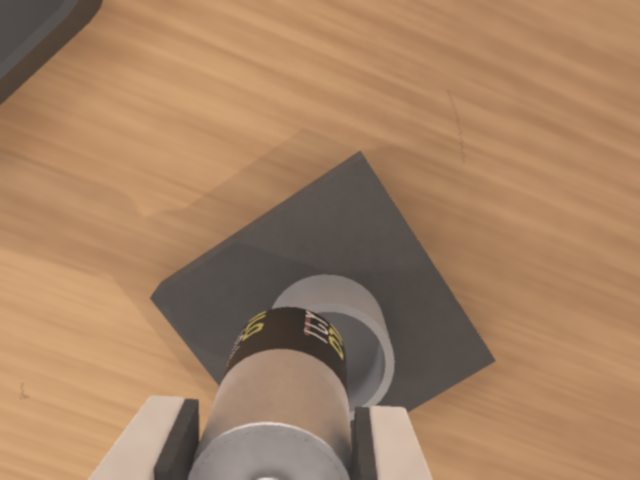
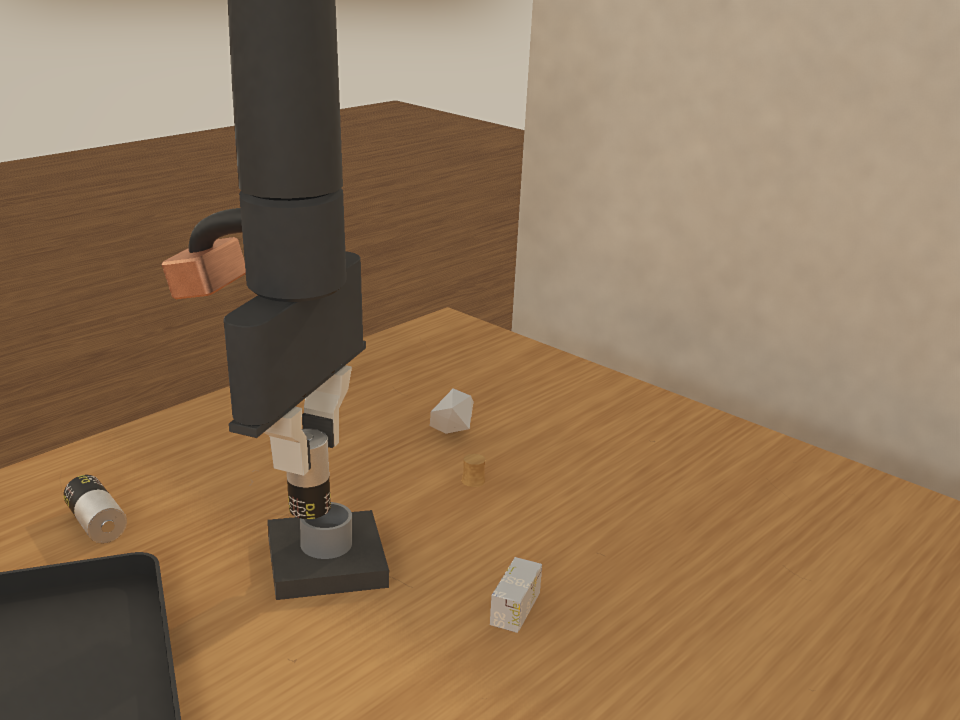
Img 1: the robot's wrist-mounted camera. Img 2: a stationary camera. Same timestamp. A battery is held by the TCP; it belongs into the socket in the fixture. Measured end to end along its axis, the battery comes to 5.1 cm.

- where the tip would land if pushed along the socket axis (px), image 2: [310, 520]
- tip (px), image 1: [289, 359]
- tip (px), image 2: [310, 508]

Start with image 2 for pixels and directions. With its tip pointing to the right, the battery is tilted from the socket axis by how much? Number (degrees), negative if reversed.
2
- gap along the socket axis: 0.0093 m

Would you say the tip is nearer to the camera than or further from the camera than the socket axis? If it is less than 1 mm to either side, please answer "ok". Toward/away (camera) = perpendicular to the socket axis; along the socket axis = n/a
nearer

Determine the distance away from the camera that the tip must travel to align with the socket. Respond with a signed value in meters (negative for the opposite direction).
0.0051
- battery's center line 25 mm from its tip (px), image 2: [308, 473]
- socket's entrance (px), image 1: [328, 365]
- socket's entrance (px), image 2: [326, 515]
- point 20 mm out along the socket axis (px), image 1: [330, 407]
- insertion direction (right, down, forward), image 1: [-0.01, -0.27, 0.96]
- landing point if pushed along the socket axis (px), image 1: [290, 342]
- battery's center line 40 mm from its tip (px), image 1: [274, 461]
